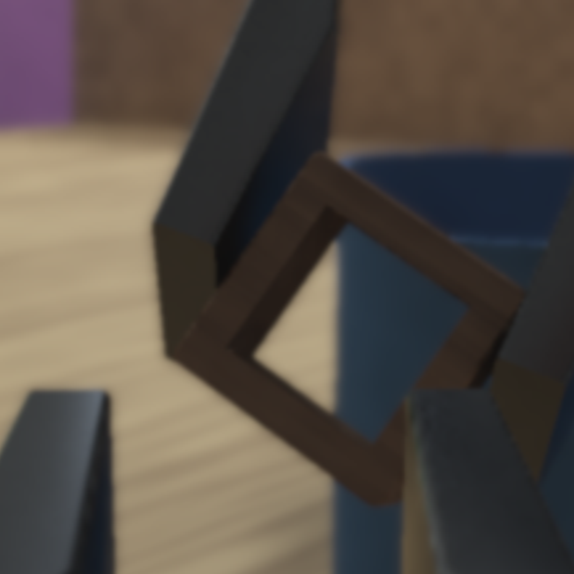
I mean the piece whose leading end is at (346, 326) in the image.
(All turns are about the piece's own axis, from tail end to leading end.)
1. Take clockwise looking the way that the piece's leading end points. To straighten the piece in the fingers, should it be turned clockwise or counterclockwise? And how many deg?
14° clockwise
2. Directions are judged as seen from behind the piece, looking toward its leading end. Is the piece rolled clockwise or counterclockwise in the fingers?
Counterclockwise
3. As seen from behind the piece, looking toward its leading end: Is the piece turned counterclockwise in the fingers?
Yes
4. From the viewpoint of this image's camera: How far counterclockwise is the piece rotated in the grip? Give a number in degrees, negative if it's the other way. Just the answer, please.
-14
